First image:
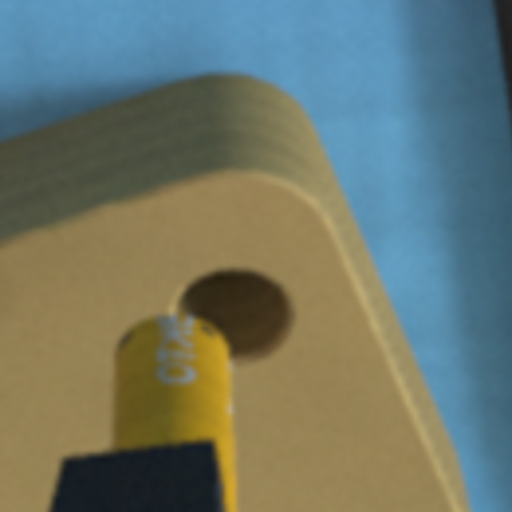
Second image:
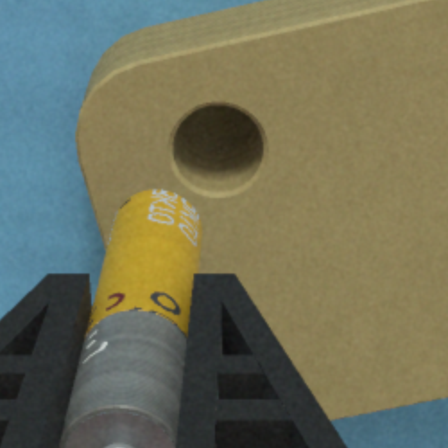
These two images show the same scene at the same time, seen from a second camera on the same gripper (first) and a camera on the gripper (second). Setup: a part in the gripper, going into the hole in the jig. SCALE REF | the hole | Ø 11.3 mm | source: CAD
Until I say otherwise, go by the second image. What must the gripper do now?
Shift the part 6.9 mm right and 5.8 mm toward the camera. Then push it straight in.

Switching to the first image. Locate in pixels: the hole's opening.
(231, 318)

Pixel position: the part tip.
(171, 357)

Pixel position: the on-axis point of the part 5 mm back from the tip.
(171, 397)

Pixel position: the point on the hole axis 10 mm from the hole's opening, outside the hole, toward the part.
(239, 394)

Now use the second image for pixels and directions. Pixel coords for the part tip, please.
(157, 229)

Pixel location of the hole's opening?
(218, 150)

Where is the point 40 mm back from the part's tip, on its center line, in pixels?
(125, 430)

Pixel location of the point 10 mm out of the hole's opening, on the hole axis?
(218, 180)

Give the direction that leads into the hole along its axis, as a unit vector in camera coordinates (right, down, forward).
[-0.03, -0.49, 0.87]

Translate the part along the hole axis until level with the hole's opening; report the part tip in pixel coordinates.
(161, 192)

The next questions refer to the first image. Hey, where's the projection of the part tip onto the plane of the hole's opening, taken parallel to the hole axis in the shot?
(166, 269)
